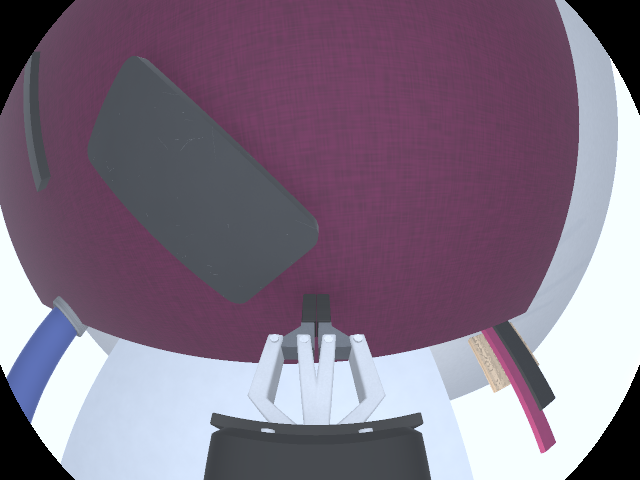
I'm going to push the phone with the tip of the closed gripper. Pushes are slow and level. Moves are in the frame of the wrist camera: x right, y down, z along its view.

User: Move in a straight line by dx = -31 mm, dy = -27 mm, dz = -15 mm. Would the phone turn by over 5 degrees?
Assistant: No

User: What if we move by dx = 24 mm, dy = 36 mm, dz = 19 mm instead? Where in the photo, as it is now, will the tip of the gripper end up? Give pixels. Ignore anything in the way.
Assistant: [348, 338]
